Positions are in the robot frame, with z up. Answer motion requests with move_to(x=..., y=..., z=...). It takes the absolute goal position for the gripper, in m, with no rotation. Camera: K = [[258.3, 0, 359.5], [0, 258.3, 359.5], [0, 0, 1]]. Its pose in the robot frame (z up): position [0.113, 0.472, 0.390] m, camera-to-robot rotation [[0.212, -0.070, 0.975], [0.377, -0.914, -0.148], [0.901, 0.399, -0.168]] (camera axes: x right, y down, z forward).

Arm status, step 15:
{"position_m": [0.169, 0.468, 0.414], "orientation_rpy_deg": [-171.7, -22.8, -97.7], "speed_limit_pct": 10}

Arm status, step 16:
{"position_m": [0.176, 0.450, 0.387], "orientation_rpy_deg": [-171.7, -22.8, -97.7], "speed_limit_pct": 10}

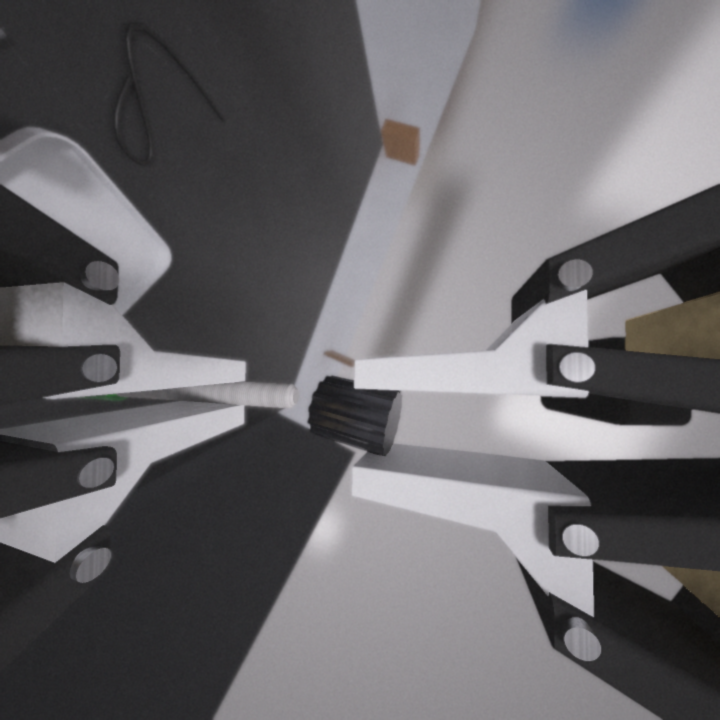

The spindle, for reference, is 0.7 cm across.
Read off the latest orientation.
[-171.7, -22.8, -97.7]
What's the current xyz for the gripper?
[0.176, 0.450, 0.387]
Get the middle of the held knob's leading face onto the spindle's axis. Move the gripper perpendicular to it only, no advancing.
move_to(x=0.178, y=0.451, z=0.387)
